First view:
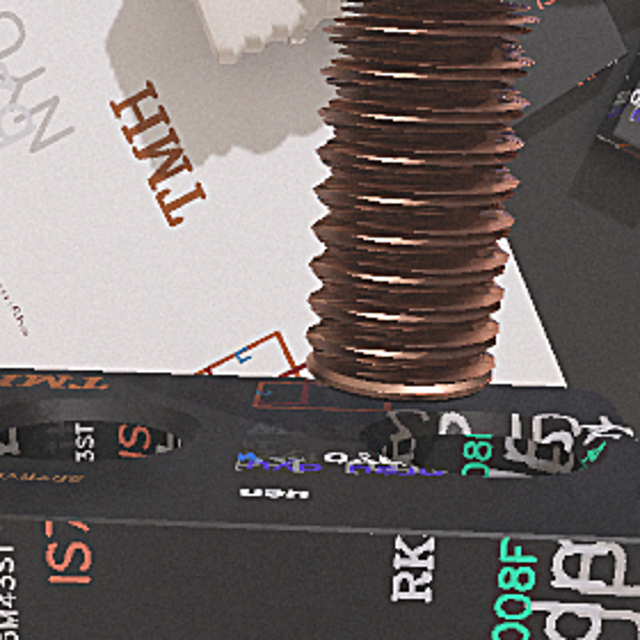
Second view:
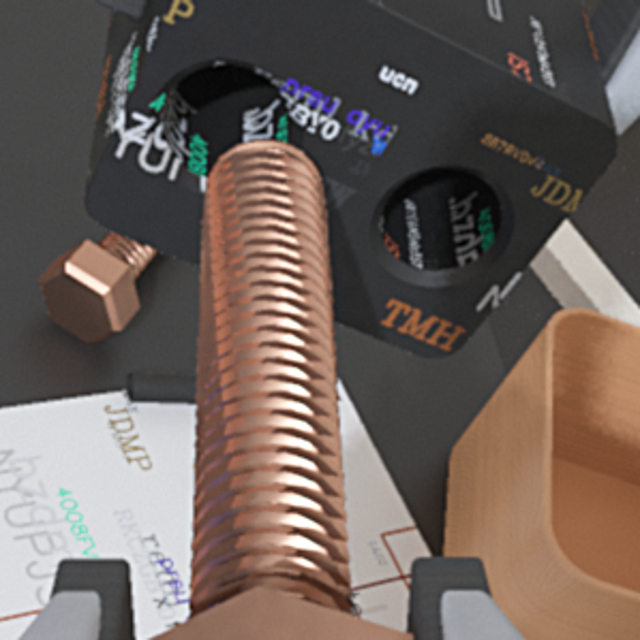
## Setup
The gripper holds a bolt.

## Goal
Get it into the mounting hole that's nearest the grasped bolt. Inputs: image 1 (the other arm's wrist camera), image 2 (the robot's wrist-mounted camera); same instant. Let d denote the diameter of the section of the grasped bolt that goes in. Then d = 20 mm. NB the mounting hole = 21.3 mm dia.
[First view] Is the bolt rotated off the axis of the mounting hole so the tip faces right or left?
left
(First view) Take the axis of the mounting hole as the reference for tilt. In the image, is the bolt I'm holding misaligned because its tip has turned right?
No
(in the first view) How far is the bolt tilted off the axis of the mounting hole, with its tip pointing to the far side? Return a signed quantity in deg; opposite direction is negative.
5
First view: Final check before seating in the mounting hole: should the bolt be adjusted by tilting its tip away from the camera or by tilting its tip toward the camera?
It should be adjusted by tilting its tip 5° toward the camera.
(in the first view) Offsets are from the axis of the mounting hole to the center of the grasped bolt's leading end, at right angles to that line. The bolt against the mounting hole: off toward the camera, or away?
away
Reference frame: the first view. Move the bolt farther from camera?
No
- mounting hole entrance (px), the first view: [482, 441]
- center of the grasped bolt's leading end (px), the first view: [398, 375]
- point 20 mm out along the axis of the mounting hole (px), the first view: [500, 237]
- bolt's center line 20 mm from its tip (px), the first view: [416, 171]
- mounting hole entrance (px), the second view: [226, 132]
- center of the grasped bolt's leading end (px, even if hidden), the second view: [264, 192]
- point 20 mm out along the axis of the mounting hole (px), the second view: [223, 207]
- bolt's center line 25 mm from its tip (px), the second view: [265, 279]
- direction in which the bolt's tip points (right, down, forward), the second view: [-0.02, -0.76, 0.65]
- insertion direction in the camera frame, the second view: [0.00, -0.81, 0.58]
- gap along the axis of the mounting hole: 6 mm
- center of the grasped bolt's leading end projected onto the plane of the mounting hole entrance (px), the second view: [264, 172]
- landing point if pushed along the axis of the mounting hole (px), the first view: [395, 428]
